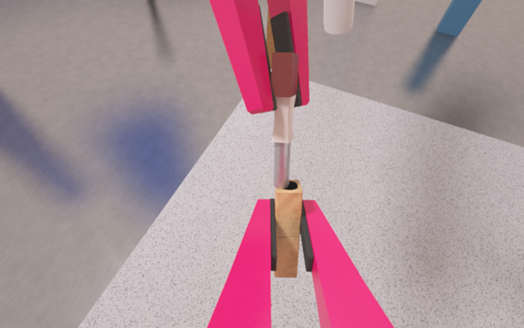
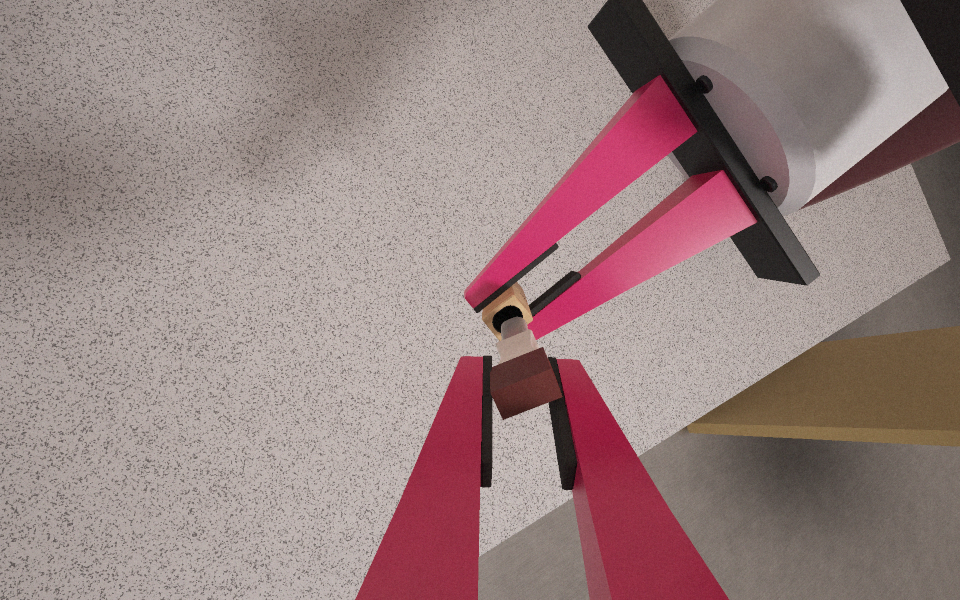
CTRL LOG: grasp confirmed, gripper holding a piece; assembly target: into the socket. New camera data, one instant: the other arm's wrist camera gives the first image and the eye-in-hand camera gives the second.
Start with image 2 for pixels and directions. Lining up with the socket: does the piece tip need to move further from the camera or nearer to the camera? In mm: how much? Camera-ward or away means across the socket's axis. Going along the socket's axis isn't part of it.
2.5 mm nearer
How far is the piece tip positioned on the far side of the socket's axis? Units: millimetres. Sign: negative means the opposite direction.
2.5
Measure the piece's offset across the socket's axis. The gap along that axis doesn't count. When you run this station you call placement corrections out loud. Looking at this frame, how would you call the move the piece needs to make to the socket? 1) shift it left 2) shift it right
1
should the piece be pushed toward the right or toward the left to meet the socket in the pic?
toward the left
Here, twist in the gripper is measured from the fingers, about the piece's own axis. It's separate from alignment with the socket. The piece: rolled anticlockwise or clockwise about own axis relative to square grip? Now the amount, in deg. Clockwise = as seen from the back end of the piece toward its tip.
24.9° anticlockwise
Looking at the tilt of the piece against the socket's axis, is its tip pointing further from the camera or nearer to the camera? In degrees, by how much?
0.0°
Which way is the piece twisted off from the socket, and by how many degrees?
Clockwise, 15.2°
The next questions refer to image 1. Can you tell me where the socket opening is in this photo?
(288, 185)
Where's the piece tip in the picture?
(281, 184)
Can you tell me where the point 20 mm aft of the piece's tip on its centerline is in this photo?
(283, 133)
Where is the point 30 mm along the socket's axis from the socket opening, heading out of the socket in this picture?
(292, 105)
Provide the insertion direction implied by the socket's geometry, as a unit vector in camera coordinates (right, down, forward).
[-0.01, 0.94, 0.33]
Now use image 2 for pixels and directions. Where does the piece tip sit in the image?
(513, 327)
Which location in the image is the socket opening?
(507, 319)
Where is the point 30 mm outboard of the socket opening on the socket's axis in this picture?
(513, 355)
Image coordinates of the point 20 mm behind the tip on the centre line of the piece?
(518, 350)
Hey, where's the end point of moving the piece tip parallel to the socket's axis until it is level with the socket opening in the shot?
(513, 326)
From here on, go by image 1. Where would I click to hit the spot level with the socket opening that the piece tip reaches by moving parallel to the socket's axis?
(281, 185)
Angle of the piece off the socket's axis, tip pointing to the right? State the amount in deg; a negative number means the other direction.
0.0
